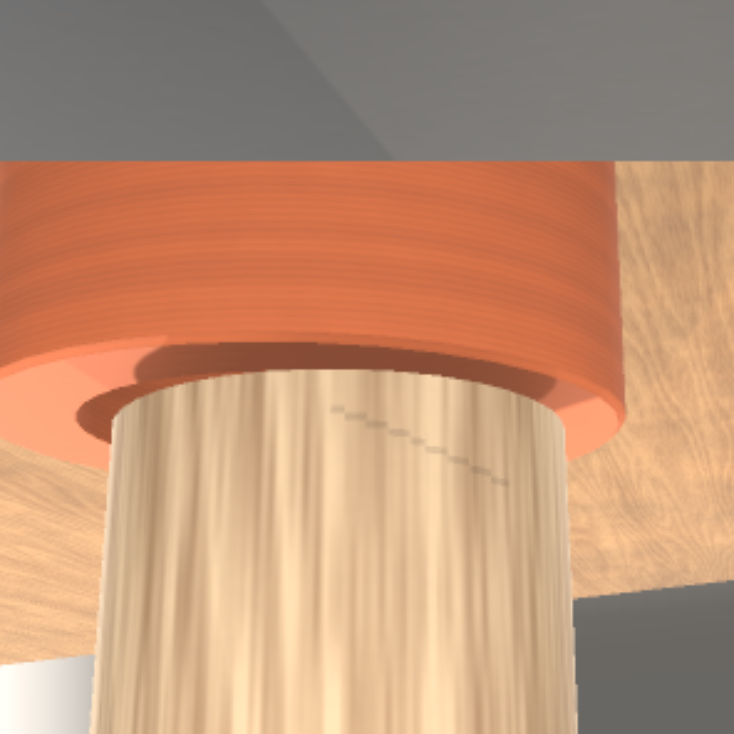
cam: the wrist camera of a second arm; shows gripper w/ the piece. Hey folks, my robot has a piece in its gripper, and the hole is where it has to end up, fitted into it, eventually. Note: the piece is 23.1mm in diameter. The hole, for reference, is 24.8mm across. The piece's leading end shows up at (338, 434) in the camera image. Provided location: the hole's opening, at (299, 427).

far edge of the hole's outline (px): (299, 471)
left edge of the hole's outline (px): (77, 422)
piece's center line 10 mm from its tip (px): (335, 637)
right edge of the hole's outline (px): (518, 432)
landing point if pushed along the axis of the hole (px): (340, 393)
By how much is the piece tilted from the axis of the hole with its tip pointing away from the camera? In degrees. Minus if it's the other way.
2
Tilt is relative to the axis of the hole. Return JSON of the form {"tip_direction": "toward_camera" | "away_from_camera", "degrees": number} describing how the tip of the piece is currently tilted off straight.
{"tip_direction": "away_from_camera", "degrees": 2}
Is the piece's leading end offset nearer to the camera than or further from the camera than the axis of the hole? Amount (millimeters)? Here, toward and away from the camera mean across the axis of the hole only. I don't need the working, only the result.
nearer, 8.2 mm
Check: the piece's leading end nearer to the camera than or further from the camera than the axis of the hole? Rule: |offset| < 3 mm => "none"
nearer
